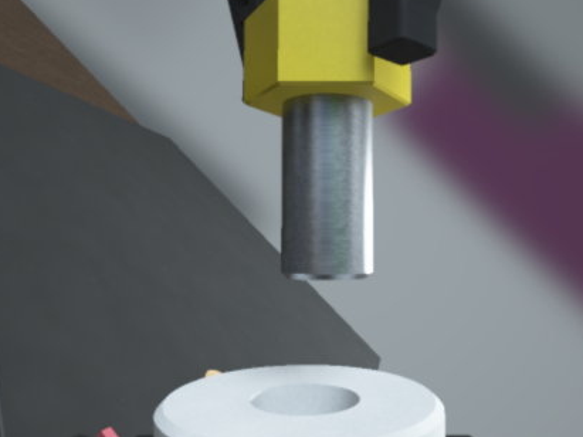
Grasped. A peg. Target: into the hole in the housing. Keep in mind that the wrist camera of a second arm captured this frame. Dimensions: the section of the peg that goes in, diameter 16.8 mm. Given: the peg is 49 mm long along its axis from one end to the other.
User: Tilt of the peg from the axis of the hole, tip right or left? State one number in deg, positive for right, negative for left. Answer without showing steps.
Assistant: 0
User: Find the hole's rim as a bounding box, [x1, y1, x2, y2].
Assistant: [249, 383, 360, 415]
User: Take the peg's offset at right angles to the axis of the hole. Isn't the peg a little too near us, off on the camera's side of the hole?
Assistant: No
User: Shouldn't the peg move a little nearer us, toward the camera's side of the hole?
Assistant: Yes
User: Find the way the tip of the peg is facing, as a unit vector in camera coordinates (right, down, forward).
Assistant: [0.00, 1.00, -0.06]
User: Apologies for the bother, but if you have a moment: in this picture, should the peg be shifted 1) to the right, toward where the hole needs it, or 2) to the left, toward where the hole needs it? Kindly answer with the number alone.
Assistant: 2
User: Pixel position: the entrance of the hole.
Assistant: (305, 398)
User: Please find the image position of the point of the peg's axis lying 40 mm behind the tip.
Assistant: (327, 62)
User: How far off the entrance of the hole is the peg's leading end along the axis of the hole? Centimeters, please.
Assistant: 2.04 cm
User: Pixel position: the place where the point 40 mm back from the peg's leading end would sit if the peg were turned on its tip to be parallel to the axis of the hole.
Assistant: (327, 63)
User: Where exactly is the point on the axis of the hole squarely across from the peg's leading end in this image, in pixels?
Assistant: (305, 279)
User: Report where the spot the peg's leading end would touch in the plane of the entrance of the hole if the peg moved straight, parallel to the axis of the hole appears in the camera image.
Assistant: (326, 391)
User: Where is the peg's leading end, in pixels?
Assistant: (326, 277)
